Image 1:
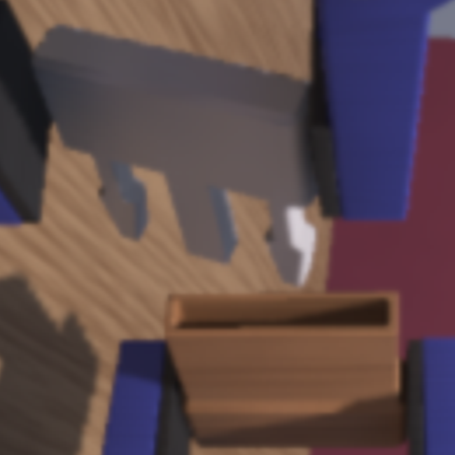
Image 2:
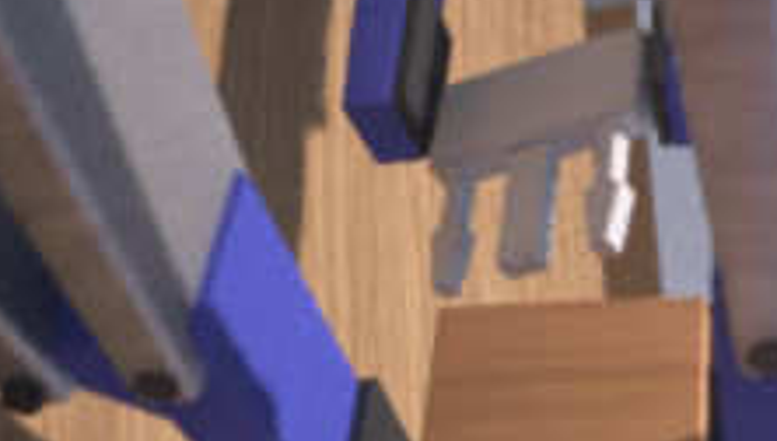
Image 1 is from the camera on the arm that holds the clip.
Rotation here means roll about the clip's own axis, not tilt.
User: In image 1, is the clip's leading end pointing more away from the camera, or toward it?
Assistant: away
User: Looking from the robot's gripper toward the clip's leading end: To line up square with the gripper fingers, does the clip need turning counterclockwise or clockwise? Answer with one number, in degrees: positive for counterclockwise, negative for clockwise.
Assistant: 18
